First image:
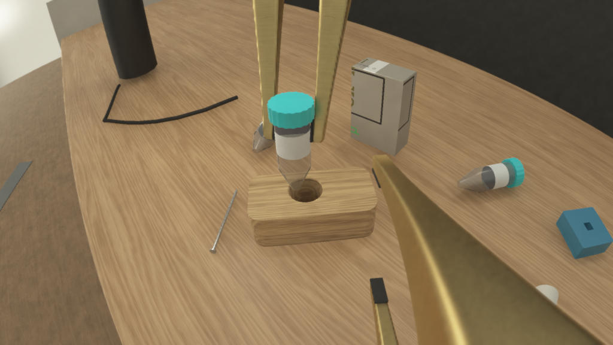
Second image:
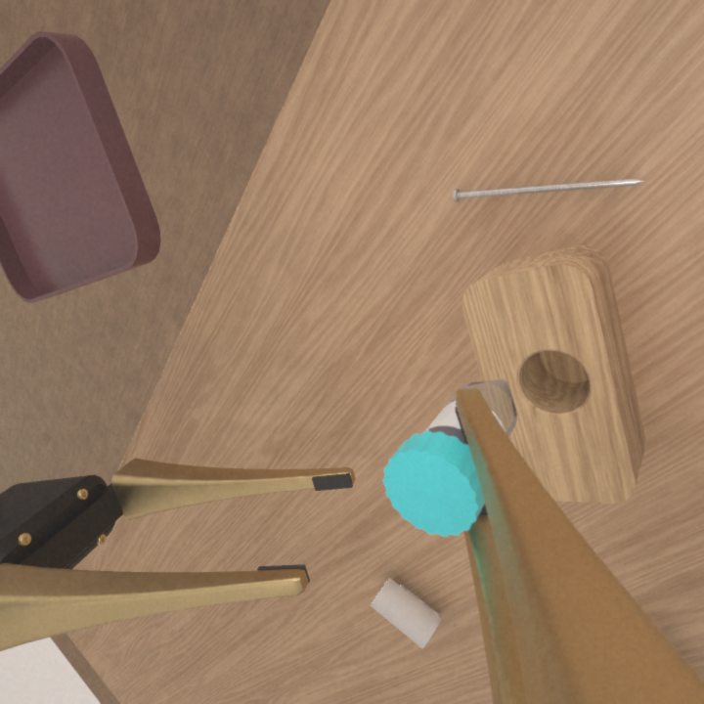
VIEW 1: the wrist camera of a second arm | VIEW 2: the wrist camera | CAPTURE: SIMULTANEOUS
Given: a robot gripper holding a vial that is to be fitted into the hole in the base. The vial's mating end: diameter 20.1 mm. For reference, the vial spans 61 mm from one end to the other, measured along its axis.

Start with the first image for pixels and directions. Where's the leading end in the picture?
(296, 187)
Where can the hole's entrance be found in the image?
(305, 189)
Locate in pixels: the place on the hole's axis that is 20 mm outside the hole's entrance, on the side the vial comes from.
(303, 167)
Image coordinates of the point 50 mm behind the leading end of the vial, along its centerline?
(291, 120)
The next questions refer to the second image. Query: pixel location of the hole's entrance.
(552, 383)
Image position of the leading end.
(501, 385)
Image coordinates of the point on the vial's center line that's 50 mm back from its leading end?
(445, 468)
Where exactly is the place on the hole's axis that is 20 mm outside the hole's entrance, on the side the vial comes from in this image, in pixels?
(536, 409)
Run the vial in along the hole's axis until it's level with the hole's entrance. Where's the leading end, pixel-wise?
(514, 369)
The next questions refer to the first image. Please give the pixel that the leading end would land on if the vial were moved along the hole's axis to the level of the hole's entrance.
(297, 202)
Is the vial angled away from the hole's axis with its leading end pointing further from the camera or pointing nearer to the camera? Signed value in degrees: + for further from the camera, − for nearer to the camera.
-1.8
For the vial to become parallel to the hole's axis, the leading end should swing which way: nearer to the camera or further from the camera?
Further
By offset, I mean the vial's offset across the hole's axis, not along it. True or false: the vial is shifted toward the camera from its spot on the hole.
True
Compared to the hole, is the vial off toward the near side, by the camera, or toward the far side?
Toward the near side, 12.0 mm.
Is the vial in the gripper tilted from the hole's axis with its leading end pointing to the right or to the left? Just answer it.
Left
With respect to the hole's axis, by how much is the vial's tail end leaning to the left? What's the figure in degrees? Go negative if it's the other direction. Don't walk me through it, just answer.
-1.7
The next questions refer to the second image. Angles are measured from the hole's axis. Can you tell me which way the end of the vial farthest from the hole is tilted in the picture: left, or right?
Right
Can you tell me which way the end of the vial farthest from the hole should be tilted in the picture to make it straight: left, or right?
Left
